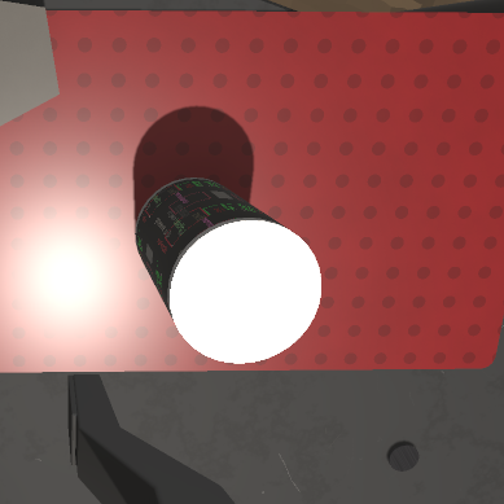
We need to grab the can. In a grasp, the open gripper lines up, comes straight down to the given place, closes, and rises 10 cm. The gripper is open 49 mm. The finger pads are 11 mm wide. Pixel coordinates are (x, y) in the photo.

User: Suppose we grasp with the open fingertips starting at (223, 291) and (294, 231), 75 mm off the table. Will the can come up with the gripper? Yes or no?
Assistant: No
